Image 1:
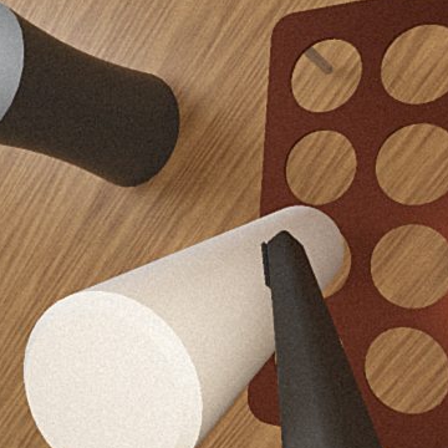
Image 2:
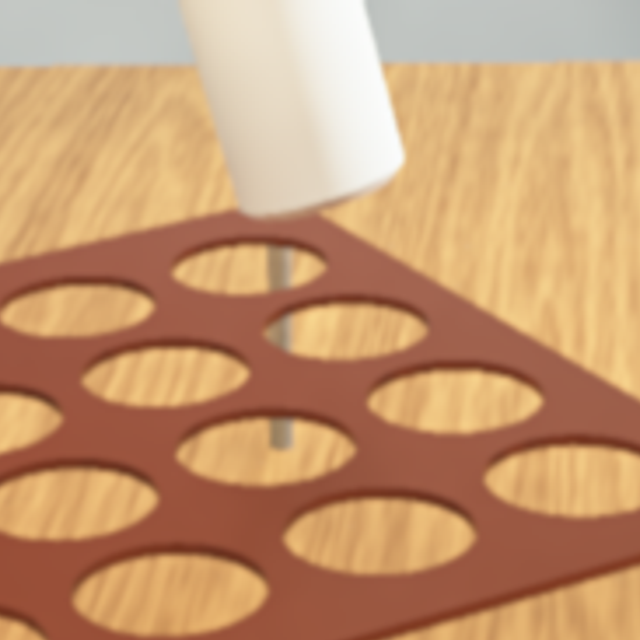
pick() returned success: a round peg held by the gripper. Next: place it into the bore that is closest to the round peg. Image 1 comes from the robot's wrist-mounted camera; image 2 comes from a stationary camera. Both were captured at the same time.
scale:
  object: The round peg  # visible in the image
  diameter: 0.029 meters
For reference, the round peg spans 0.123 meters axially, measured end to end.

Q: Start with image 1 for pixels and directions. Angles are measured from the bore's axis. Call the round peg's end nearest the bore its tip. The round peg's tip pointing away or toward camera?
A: away

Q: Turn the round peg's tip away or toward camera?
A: toward

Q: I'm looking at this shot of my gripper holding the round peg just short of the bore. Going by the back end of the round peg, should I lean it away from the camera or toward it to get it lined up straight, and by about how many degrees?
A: Away from the camera, 11°

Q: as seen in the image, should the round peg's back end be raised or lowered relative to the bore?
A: it should be raised.

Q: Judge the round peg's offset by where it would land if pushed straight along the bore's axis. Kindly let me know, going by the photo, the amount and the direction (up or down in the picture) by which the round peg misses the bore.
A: Up, 4 mm

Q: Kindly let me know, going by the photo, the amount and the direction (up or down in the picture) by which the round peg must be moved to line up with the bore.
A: Down, 4 mm

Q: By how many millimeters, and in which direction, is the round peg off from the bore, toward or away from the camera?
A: 6 mm toward the camera

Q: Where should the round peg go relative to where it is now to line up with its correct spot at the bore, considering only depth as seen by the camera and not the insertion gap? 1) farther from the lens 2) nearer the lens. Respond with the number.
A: 1

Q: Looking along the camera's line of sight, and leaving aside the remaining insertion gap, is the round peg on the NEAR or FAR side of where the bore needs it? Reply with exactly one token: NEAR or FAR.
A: NEAR
